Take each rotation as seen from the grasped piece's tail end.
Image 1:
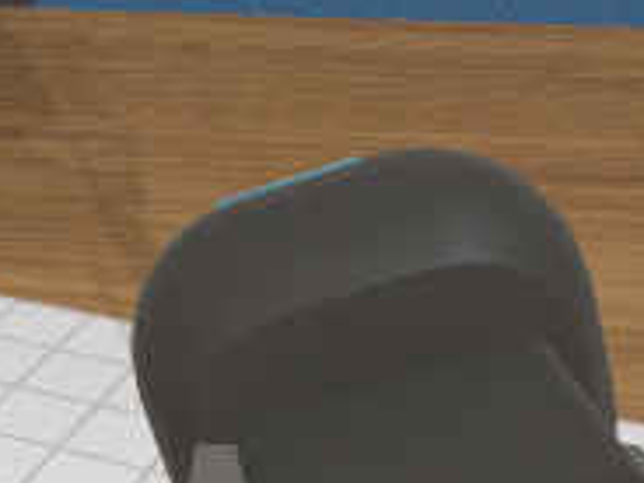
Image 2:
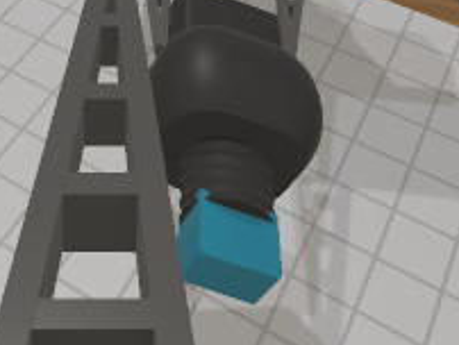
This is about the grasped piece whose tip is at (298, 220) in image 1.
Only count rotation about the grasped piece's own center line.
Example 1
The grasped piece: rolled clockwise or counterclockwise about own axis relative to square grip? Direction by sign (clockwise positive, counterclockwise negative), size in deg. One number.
-19
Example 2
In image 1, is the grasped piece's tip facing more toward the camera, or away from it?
Away
